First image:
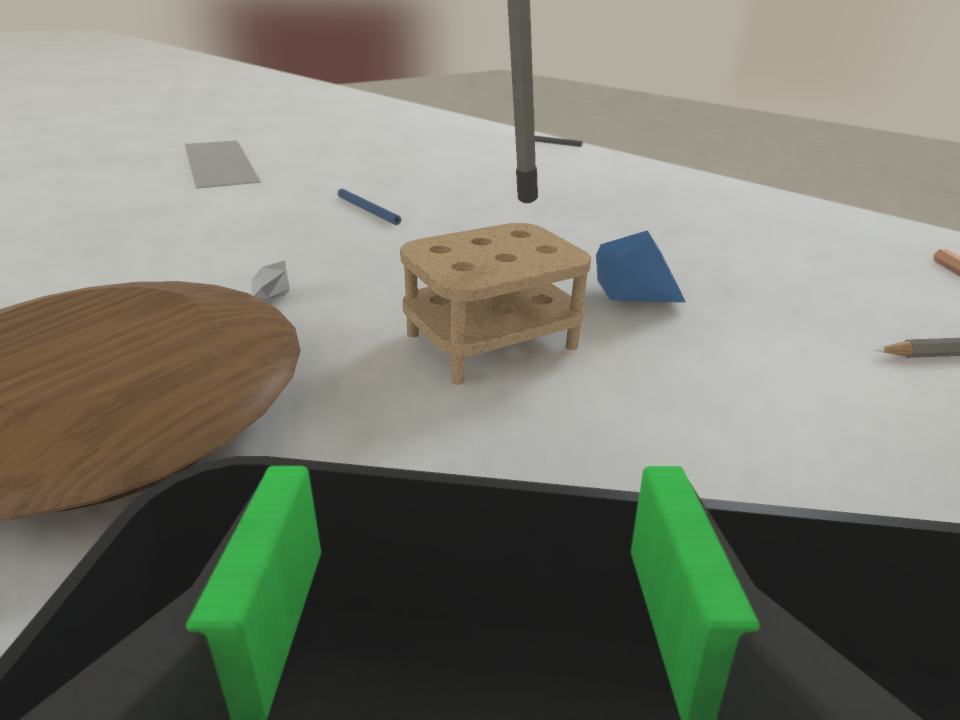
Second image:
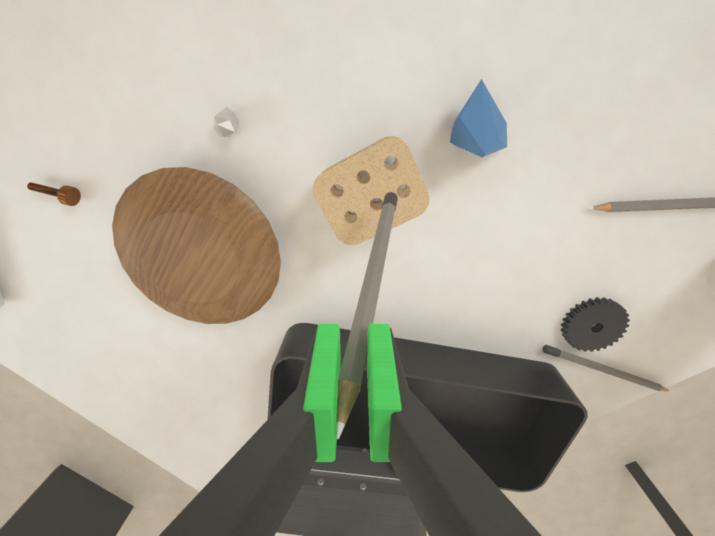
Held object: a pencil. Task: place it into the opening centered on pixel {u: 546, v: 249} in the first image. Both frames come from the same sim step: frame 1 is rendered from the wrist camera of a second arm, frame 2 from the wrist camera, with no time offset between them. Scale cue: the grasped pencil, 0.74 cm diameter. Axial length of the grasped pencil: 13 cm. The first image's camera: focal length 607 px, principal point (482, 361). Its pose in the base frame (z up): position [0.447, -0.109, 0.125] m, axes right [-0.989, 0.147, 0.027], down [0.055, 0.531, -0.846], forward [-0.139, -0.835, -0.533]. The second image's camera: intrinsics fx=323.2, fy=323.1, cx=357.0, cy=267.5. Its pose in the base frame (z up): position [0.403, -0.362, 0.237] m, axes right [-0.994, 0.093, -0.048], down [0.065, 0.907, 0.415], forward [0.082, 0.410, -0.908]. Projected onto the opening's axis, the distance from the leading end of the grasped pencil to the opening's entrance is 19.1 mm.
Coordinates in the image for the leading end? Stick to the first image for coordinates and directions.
(527, 199)

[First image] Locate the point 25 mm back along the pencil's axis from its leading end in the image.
(524, 134)

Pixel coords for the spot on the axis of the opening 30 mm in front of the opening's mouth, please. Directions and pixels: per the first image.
(553, 169)

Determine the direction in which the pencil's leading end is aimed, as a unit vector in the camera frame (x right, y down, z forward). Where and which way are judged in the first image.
[0.10, 0.68, 0.73]

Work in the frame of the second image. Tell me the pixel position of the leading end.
(391, 197)

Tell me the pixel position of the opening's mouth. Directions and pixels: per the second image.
(403, 191)

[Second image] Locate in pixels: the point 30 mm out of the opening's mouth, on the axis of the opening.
(408, 202)

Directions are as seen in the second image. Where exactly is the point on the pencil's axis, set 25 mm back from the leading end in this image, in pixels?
(386, 220)

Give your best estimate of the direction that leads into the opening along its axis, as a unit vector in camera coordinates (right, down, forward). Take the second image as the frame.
[0.05, -0.42, 0.91]

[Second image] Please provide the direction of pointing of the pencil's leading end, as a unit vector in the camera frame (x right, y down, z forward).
[0.18, -0.62, 0.76]

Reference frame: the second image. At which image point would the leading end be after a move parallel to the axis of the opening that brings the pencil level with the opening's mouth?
(389, 190)

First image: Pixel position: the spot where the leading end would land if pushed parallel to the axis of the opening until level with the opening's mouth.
(524, 248)

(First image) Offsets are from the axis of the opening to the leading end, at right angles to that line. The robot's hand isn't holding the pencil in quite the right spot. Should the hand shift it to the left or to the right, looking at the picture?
It should shift it to the right.

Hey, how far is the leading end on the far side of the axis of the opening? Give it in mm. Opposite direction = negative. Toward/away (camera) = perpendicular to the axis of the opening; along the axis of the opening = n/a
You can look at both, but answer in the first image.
-1.0

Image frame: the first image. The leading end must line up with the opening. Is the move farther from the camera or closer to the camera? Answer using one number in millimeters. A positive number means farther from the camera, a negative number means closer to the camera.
1.0

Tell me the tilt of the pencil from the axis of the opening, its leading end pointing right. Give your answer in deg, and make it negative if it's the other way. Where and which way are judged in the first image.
5

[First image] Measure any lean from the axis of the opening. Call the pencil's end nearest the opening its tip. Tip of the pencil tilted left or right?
Right

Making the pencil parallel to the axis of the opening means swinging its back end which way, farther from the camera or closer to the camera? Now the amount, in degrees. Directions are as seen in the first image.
15° farther

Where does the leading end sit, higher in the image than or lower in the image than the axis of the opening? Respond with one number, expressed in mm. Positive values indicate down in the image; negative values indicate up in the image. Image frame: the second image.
-0.3
